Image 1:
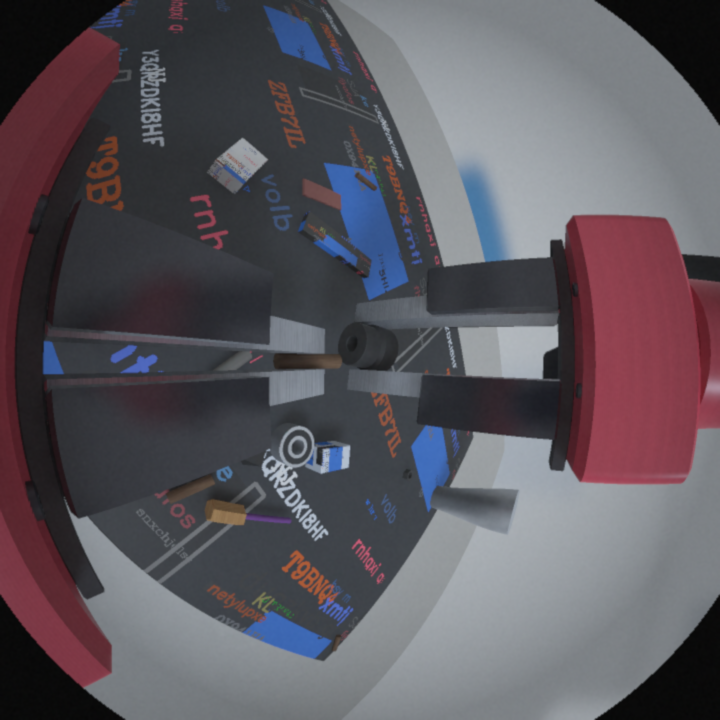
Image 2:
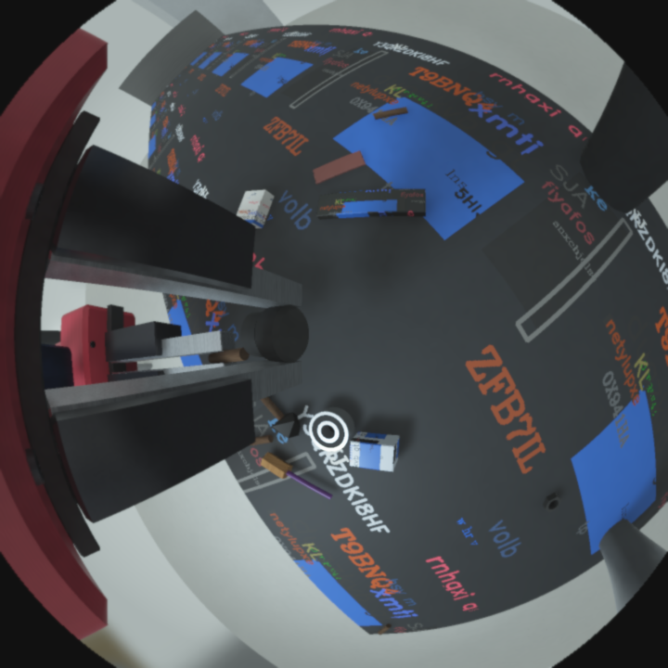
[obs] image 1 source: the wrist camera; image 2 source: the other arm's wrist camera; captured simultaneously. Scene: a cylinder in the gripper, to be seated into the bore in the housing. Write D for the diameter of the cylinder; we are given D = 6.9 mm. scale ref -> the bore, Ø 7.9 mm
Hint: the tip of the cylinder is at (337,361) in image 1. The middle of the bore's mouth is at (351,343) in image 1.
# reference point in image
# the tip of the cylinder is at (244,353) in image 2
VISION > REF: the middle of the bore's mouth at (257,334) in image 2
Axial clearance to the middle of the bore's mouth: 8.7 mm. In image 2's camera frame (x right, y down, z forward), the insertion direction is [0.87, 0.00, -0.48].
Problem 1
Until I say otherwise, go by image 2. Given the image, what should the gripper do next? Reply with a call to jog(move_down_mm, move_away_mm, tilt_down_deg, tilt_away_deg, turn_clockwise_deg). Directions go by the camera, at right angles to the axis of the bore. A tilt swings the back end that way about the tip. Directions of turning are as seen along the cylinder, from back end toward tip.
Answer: jog(-10.3, 0.7, -8, -1, 0)
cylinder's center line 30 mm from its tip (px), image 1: (280,361)
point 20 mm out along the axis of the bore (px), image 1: (319,335)
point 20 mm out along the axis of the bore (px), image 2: (232,334)
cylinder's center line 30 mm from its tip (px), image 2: (214,358)
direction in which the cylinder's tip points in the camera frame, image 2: [0.86, -0.14, -0.49]
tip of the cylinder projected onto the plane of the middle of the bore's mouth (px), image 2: (255,354)
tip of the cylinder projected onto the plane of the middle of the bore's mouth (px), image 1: (350,363)
